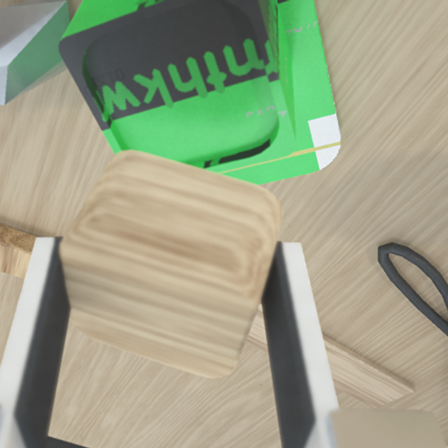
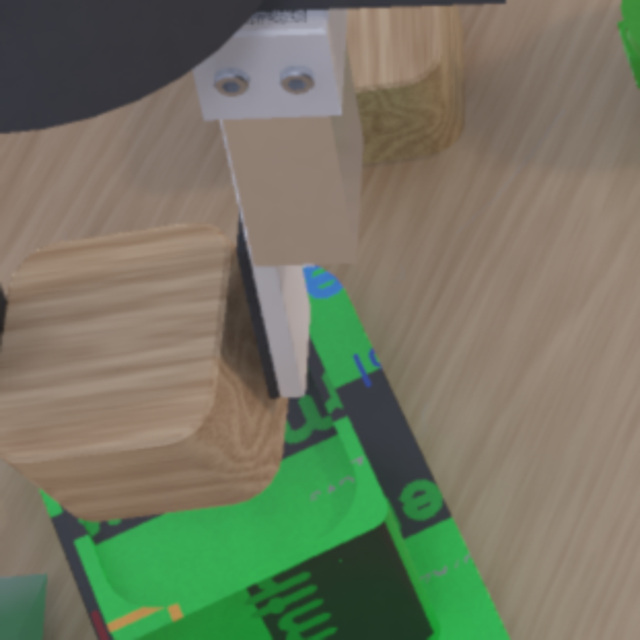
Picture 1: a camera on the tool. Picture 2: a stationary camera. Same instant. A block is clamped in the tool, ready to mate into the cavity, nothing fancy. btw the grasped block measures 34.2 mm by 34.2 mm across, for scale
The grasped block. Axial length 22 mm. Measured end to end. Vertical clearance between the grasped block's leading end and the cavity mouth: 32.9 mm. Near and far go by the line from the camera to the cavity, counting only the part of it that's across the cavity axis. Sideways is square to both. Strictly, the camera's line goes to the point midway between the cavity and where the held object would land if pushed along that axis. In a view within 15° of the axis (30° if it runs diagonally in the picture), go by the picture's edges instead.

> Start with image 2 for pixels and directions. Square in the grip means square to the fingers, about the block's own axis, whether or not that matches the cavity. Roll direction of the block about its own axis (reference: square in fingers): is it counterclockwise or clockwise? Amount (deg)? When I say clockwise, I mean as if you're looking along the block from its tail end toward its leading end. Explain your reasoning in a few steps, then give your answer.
Across its leading end, its midline runs from [168, 510] to [193, 302]
Square in the fingers, that would run from [175, 509] to [187, 303]
So it's rolled about 3° clockwise
So: Clockwise, 3°
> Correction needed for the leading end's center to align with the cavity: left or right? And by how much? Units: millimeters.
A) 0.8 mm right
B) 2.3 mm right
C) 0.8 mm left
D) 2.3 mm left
C
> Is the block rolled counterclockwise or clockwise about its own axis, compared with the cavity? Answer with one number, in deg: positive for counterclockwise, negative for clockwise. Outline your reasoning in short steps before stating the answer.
Across its leading end, its midline runs from [168, 510] to [193, 302]
Matched to the cavity, that would run from [218, 492] to [145, 320]
So it's rolled about 27° clockwise
So: -27
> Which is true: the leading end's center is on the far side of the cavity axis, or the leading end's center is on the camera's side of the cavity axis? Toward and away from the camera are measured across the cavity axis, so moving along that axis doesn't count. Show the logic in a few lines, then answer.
Image 2: leading end at [181, 404], cavity at [208, 469]
Image 1: leading end at [188, 227], cavity at [182, 100]
Let g be the gap along the axis, d the offset away from image 2's camera, and s the offset to the right in image 2
s ≈ 0.8 mm
In image 2 it looks 10.0 mm out along the axis: 0.56 g + 0.83 d = 10.0
In image 1 it looks 23.7 mm out along the axis: 0.52 g - 0.71 d - 0.48 s = 23.7
Solving: g = 32.7 mm, d = -10.0 mm
So: Camera's side
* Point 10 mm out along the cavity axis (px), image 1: [177, 124]
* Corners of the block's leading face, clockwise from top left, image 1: [111, 143], [287, 193], [251, 296], [113, 252]
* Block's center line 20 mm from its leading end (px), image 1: [155, 306]
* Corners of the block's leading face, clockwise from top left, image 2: [91, 316], [297, 288], [275, 497], [63, 523]
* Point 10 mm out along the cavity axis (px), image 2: [191, 436]
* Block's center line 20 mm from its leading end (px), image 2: [116, 346]
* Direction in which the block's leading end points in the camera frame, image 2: [0.25, 0.49, 0.84]
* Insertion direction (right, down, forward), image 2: [0.06, 0.59, 0.80]
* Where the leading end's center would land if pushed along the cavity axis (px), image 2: [237, 515]
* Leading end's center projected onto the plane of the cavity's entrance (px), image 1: [202, 134]
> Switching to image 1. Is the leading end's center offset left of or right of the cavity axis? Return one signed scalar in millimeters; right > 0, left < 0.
5.9
